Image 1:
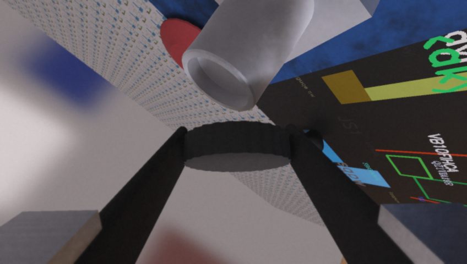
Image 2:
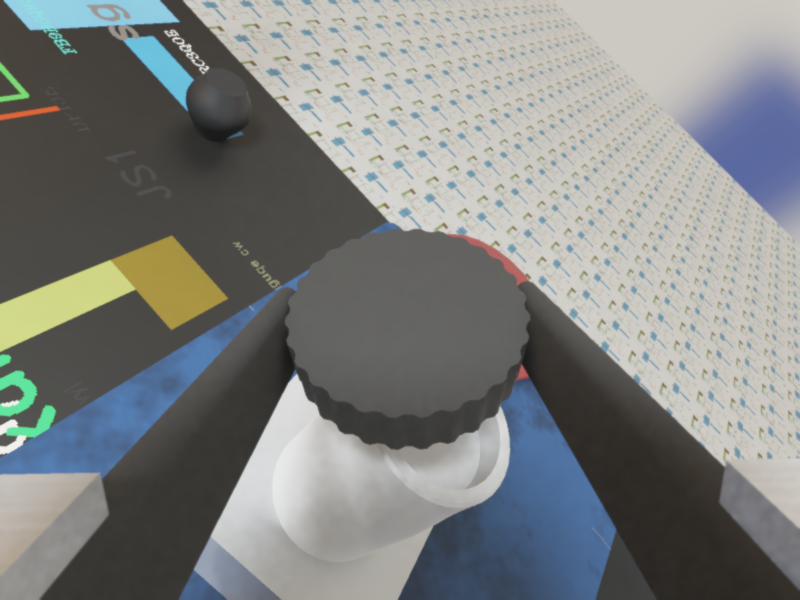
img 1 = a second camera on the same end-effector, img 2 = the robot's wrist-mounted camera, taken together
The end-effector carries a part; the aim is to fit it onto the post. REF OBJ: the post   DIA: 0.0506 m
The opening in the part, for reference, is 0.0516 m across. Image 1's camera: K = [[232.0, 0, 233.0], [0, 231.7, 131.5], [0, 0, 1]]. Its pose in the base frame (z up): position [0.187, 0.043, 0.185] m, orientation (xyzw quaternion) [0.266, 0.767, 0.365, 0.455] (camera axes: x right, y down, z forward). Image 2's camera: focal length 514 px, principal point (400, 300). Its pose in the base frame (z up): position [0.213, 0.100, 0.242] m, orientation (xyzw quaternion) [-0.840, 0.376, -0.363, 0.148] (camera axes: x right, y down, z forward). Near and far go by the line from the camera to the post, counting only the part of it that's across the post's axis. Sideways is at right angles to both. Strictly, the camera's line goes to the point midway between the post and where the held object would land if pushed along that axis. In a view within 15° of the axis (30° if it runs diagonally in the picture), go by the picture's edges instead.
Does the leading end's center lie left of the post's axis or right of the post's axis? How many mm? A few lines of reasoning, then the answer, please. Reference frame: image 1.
Leading end at (236, 138), post at (217, 84)
Gap along the axis ≈ 21.5 mm
Pushed straight on, it lands at (254, 109)
Its miss has a component of 44.8 px right
Scale that way ≈ 1.7 px/mm
Offset = 44.8 / 1.7 = 26.4 mm
Final answer: 26.4 mm right
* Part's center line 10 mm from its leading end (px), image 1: (237, 156)
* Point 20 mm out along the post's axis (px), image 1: (198, 111)
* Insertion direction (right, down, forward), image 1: [0.50, -0.80, 0.32]
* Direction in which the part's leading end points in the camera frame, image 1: [-0.02, -0.95, 0.31]
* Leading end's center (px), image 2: (407, 345)
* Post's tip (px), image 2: (445, 418)
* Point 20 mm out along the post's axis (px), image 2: (486, 391)
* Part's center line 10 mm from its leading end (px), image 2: (407, 320)
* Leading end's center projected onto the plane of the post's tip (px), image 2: (369, 379)
